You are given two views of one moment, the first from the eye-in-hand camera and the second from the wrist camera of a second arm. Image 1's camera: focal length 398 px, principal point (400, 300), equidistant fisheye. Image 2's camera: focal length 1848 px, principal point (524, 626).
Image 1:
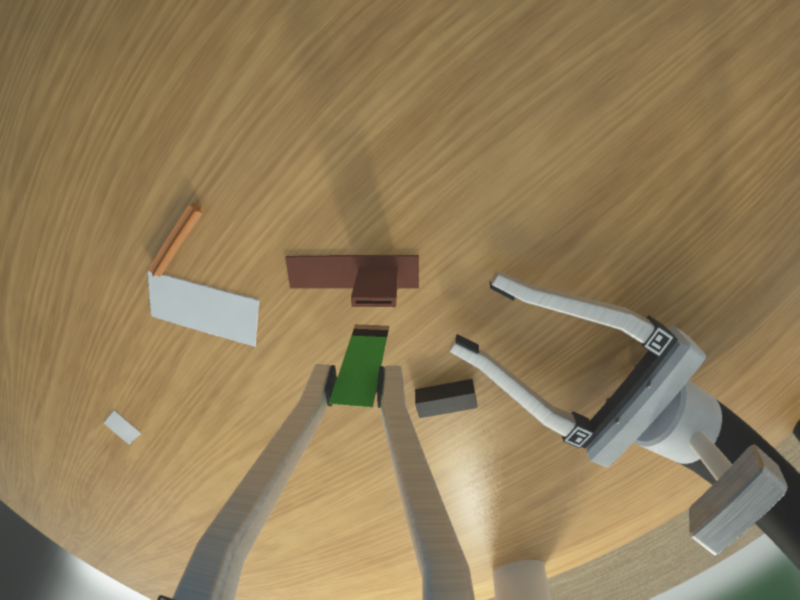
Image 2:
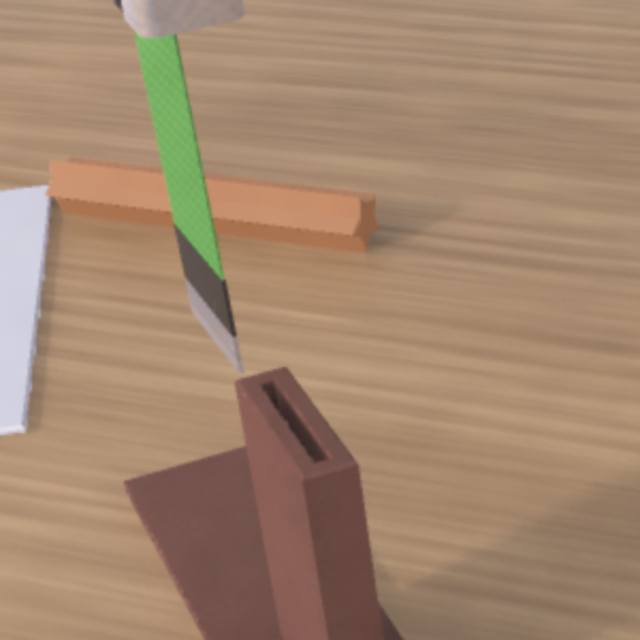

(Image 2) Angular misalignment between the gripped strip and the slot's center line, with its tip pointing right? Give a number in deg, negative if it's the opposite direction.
1
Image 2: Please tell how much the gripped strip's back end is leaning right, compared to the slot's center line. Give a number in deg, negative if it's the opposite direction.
-1
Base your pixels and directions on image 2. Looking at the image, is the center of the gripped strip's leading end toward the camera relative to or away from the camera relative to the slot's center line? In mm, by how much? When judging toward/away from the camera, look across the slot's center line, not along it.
toward, 1.6 mm
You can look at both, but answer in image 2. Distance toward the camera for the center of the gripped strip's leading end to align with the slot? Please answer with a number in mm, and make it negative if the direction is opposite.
-1.6
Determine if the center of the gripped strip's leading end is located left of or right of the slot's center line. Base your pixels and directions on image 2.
left
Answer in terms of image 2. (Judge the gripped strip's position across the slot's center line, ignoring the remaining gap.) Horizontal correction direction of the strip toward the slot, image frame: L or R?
R
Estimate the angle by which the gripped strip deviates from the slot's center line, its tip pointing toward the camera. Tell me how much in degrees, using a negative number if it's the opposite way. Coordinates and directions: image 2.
4
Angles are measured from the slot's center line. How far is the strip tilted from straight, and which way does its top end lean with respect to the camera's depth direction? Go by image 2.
4 degrees, top end away from the camera
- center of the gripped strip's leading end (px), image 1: (372, 325)
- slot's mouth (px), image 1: (373, 302)
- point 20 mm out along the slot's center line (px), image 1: (369, 323)
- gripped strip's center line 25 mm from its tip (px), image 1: (364, 355)
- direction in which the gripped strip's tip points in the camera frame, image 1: [0.09, -0.49, 0.86]
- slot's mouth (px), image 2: (293, 418)
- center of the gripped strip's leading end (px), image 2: (217, 341)
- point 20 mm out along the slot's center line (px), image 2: (265, 248)
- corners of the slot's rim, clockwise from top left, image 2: (259, 382), (273, 378), (329, 457), (315, 461)
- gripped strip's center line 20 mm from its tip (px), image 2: (178, 153)
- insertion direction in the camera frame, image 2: [0.06, 0.79, 0.61]
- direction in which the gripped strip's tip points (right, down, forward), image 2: [0.09, 0.82, 0.56]
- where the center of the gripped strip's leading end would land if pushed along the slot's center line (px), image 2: (234, 435)
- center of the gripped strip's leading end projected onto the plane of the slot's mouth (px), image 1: (374, 313)
